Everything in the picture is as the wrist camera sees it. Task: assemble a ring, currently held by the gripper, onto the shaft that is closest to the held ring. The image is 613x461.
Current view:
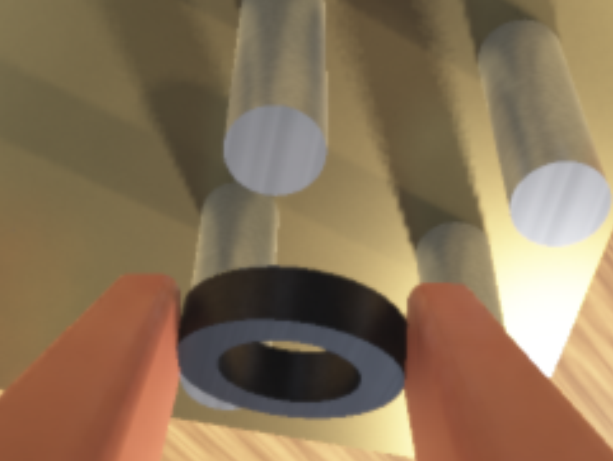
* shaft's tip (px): [274, 151]
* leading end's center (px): [295, 320]
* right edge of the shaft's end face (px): [326, 153]
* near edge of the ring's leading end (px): [294, 264]
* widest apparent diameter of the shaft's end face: 103 px
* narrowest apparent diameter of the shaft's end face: 90 px
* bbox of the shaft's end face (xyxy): [223, 105, 326, 195]
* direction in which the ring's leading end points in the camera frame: [0.11, -0.89, 0.45]
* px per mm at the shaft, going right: 9.5
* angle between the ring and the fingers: 44 degrees

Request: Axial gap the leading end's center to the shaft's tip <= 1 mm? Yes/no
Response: no
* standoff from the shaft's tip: 28 mm
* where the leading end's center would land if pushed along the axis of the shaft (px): [300, 159]

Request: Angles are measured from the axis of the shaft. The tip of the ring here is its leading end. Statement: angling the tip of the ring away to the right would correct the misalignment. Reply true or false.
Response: false

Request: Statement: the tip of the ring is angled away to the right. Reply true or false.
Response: true

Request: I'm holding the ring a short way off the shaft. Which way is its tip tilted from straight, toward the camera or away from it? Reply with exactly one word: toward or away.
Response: toward

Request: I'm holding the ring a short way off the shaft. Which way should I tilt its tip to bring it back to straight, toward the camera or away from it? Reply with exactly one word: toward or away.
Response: away

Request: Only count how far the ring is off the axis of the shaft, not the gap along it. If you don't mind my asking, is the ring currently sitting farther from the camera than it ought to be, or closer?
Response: farther
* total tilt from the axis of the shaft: 26 degrees
